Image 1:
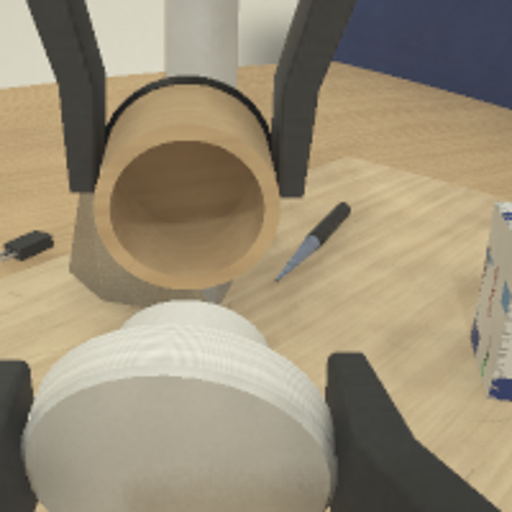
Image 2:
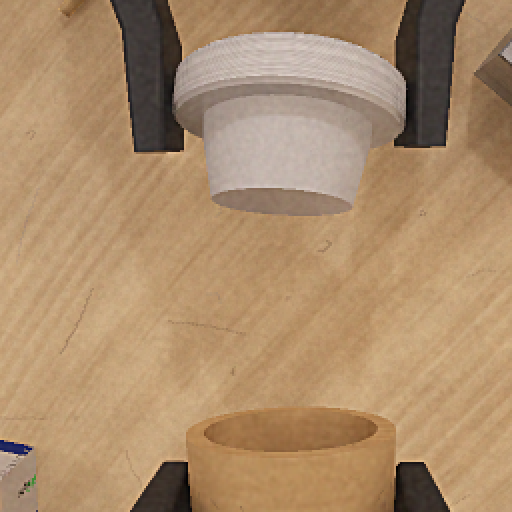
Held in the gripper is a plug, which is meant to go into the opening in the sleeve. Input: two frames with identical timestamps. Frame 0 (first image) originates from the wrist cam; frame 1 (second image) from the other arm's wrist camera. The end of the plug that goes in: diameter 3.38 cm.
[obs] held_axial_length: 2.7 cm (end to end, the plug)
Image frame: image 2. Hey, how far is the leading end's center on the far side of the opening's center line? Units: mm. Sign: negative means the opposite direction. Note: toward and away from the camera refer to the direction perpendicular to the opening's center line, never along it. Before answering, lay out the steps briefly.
Image 2: leading end at (281,203), opening at (290,427)
Image 1: leading end at (191,365), opening at (187,212)
Let g be the gap along the axis, d the offset away from image 2's camera, and s the offset to the right in image 2
s ≈ -0.7 mm
In image 2 it looks 44.6 mm out along the axis: 0.97 g + 0.24 d = 44.6
In image 1 it looks 26.4 mm out along the axis: 0.47 g + 0.88 d + 0.04 s = 26.4
Solving: g = 44.4 mm, d = 6.3 mm
Answer: +6.3
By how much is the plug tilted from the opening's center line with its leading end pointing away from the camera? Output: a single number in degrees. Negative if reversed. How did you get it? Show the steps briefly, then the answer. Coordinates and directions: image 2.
If it were straight, the plug would be seen about 99° from end-on
It's seen about 101° from end-on
Its rear end leans 101 - 99 = 2° away from the camera, so its leading end points toward the camera
Answer: -2
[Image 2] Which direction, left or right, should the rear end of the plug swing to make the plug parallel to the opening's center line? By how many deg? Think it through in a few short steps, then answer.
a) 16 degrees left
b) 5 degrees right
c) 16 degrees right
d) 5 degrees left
Leading end at (281,203)
20 mm back along its center line: (288,111)
If it were straight, that would be at (280,109)
The difference has a component of 8.4 px right
At about 4.93 px/mm, that's 8.4 / 4.93 = 1.7 mm
Its rear end leans asin(1.7 / 20) = 5° that way, so its leading end points left
Answer: d
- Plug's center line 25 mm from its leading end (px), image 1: (176,477)
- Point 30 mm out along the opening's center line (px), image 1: (186,288)
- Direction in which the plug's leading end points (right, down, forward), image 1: [0.10, -0.59, 0.80]
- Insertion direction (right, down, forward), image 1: [0.01, -0.55, 0.83]
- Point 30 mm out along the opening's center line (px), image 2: (286,273)
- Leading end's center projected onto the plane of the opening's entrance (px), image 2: (287,420)
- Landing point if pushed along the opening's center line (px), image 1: (191,236)
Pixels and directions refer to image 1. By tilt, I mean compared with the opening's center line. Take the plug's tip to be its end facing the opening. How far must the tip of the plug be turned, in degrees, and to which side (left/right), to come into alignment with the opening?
5 degrees, left
